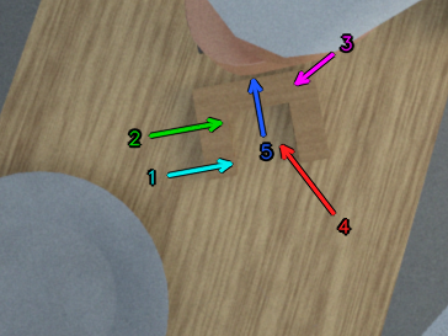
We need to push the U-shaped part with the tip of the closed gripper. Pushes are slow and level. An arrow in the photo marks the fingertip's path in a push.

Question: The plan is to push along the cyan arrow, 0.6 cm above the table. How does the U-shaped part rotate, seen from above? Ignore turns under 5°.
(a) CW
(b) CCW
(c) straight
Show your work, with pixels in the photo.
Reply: The push goes from [169, 175] to [229, 164].
In the photo, it goes mostly right.
The center of mass is at [259, 115].
The push's line passes below the center of mass.
Pushing right, below the center of mass, turns it counterclockwise.
Answer: b
